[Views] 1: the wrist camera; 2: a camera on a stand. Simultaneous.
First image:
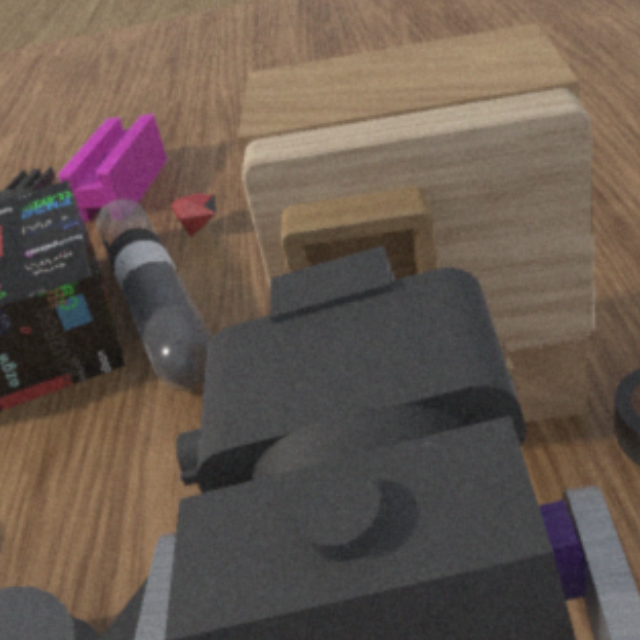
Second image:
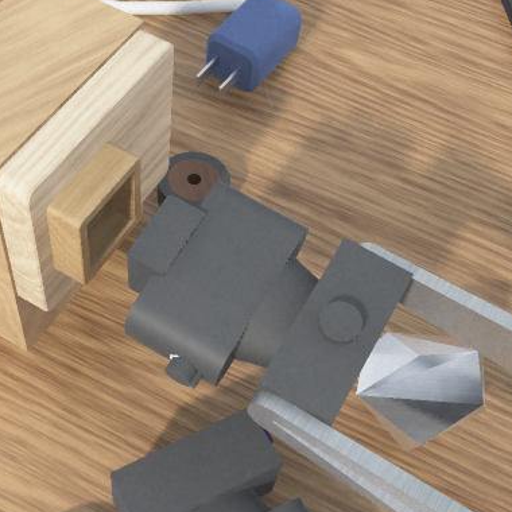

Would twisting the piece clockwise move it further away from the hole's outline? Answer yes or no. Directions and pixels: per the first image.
No
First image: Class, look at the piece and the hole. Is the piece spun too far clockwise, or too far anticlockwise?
anticlockwise
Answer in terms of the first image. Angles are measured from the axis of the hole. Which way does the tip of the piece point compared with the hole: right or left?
Left
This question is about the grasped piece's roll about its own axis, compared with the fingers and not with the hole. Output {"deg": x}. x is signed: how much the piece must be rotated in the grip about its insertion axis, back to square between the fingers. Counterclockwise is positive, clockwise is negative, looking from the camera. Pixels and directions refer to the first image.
{"deg": -8}
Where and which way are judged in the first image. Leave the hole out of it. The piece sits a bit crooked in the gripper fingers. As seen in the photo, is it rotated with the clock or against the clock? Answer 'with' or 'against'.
against
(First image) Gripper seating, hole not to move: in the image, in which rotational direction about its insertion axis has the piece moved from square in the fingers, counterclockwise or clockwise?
Counterclockwise
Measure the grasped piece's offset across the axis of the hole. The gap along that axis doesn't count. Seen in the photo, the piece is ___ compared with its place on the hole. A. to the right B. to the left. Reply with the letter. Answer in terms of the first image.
B
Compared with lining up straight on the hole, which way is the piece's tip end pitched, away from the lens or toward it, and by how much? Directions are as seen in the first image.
Toward the lens, 4°
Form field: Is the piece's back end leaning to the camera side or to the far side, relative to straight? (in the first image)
The back end leans 4° to the far side.
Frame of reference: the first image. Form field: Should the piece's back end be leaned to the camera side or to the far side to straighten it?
The back end should be leaned 4° to the camera side.
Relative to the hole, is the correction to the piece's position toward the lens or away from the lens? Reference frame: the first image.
Away from the lens
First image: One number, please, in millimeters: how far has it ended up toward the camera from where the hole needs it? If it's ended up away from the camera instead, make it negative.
+7.5 mm
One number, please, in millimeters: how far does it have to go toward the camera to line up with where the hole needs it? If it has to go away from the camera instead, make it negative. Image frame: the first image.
-7.5 mm
